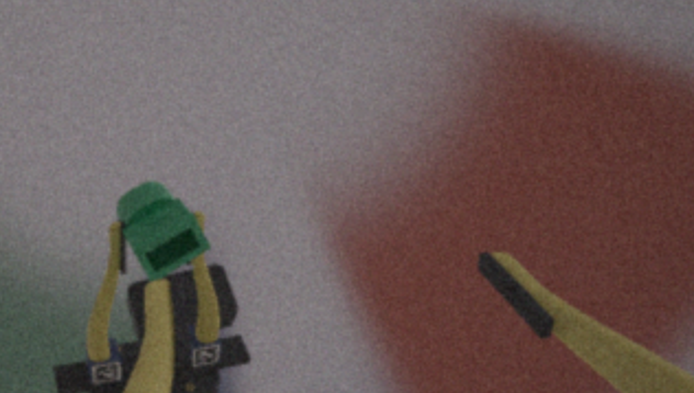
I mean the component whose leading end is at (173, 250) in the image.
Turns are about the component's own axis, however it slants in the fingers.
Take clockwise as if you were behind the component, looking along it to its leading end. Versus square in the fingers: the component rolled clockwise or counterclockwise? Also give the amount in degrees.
Clockwise, 25°
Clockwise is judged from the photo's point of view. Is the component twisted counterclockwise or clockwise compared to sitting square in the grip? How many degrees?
Counterclockwise, 25°
